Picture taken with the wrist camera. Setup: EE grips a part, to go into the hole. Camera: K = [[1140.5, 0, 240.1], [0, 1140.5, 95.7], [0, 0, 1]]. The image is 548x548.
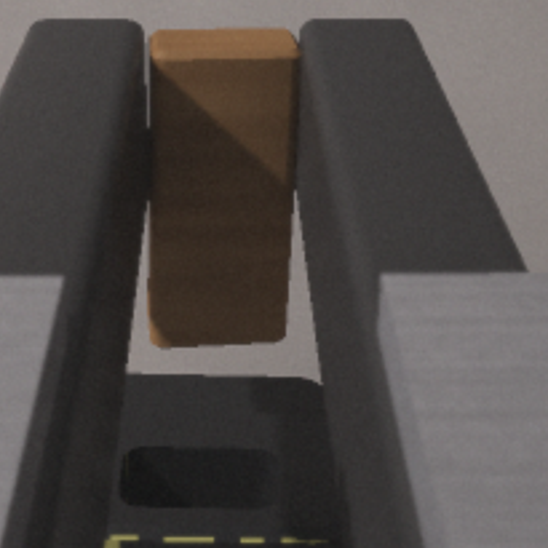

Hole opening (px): (200, 476)
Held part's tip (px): (216, 329)
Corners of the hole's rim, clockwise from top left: (123, 446), (277, 449), (282, 509), (116, 506)
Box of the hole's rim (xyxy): [116, 446, 282, 509]
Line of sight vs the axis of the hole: 50 degrees
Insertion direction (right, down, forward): [-0.04, 0.93, 0.37]
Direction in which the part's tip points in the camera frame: [-0.03, 0.92, 0.40]
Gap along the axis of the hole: 12.0 mm
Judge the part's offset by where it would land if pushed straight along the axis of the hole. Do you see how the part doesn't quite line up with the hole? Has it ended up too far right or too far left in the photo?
It's ended up too far right.
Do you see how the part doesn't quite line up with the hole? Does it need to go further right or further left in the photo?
It needs to go further left.
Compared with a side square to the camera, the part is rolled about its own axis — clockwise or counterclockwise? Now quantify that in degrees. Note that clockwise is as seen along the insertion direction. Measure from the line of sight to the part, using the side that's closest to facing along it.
Counterclockwise, 7 degrees
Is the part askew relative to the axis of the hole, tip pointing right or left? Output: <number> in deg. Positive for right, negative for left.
0
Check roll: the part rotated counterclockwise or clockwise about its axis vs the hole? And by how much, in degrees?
Counterclockwise, 7 degrees
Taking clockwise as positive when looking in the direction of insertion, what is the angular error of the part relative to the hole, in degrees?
-7°
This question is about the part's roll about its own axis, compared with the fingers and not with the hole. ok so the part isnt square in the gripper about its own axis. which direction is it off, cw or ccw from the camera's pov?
ccw
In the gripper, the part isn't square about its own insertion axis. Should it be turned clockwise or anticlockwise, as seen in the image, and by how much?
clockwise, 7°
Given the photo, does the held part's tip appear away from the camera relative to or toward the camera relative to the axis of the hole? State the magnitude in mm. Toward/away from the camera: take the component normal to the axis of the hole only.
Away, 10.4 mm
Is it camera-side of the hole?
No.
